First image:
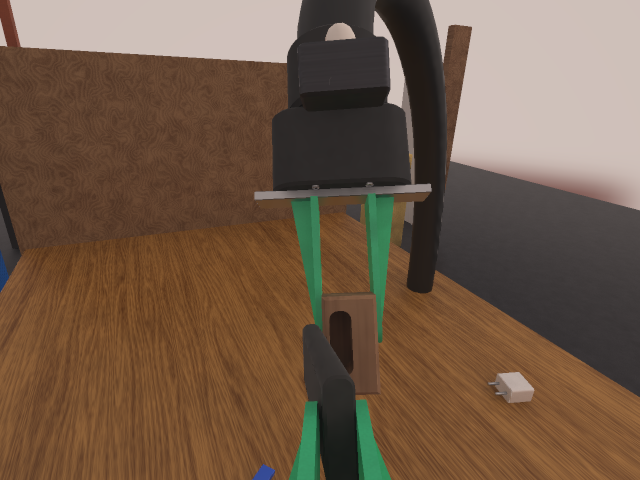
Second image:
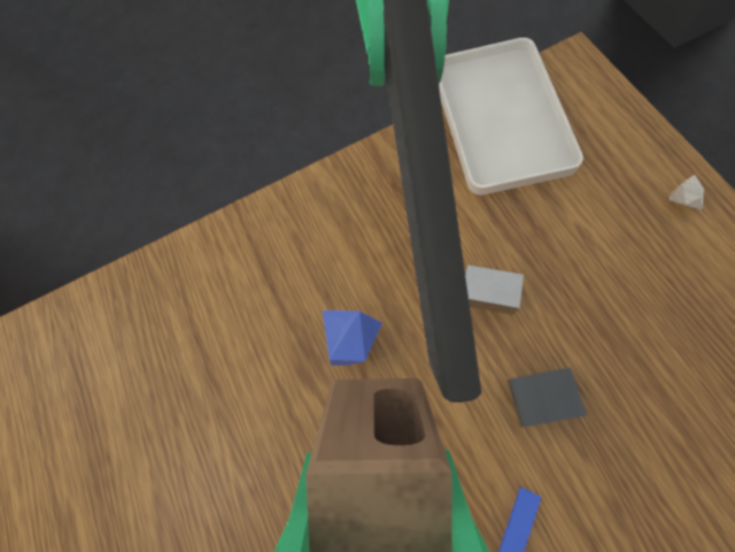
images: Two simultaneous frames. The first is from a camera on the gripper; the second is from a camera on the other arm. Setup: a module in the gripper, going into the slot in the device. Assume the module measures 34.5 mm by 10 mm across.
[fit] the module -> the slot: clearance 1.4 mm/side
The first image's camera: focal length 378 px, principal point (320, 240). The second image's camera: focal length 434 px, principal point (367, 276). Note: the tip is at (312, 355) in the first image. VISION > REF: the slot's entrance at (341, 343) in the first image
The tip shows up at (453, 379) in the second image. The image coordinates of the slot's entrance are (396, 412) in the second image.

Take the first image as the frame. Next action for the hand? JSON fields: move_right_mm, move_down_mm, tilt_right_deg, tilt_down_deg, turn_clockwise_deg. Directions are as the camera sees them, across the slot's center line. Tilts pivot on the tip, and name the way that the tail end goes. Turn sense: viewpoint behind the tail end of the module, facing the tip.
{"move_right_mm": 16.5, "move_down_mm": -4.7, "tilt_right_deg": -8, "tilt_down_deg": 0, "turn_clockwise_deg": 0}

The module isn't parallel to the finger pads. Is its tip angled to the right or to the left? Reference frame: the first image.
left
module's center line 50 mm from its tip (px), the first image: (322, 383)
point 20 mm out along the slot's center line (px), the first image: (342, 351)
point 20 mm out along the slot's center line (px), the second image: (395, 343)
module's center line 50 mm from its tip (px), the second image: (427, 206)
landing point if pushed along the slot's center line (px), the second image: (453, 405)
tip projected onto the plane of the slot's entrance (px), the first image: (312, 351)
